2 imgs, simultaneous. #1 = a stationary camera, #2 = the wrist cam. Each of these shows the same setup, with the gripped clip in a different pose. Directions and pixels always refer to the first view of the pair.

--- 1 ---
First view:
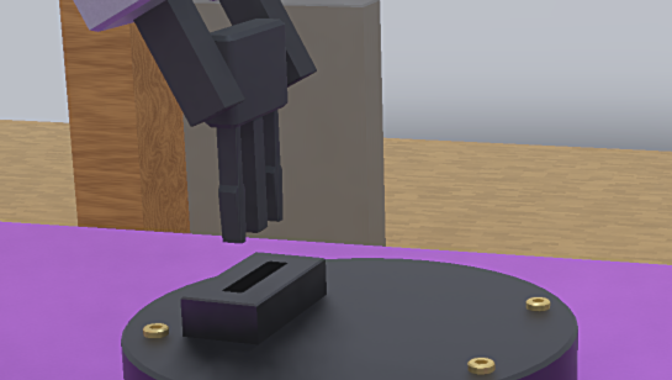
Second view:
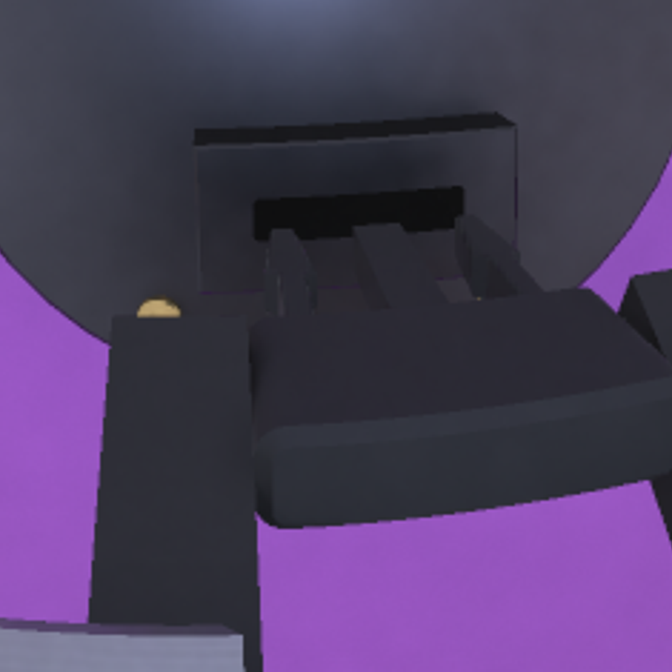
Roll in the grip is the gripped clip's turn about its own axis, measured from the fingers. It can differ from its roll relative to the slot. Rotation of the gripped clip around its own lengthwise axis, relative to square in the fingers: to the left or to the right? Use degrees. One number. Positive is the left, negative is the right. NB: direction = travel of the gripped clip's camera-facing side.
0
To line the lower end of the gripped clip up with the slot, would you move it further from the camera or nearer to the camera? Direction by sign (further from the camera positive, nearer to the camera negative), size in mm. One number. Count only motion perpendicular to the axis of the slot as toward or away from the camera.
0
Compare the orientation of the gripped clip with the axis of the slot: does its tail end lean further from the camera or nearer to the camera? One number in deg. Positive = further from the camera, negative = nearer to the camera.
0
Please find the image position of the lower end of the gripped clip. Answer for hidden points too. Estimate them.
[253, 230]
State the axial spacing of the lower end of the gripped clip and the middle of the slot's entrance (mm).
11 mm

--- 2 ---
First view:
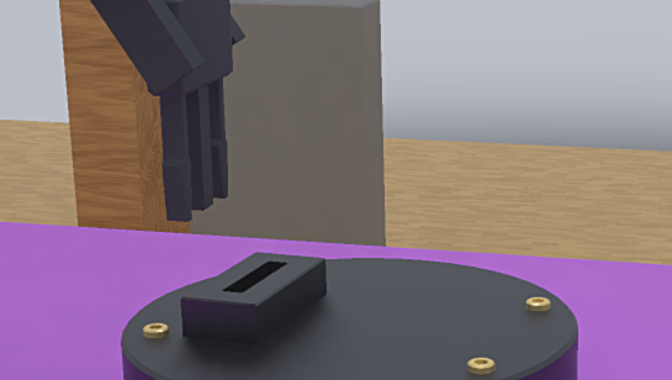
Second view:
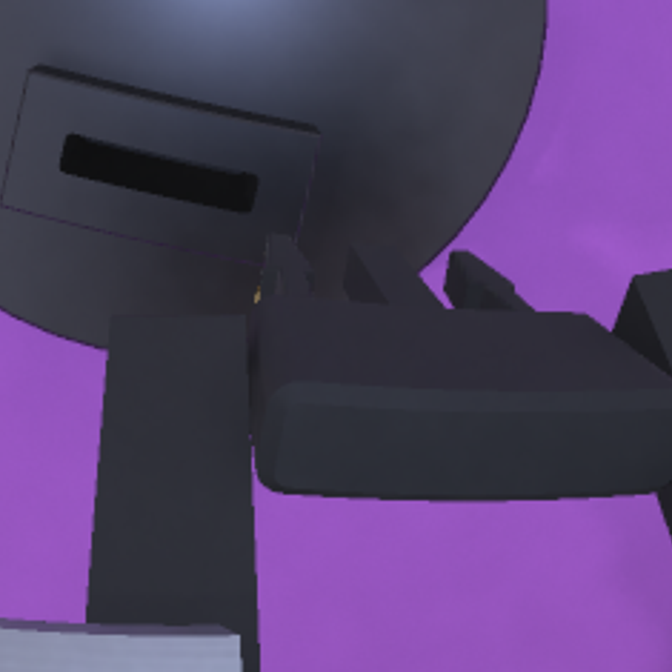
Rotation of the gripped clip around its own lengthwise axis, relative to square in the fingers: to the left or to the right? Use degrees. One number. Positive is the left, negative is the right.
10
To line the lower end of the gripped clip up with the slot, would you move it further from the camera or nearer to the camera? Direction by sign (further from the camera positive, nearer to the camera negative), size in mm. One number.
20
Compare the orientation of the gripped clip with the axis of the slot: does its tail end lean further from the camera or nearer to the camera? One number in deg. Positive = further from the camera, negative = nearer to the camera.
0
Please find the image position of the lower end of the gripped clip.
[198, 207]
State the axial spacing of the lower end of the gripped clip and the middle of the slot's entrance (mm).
21 mm
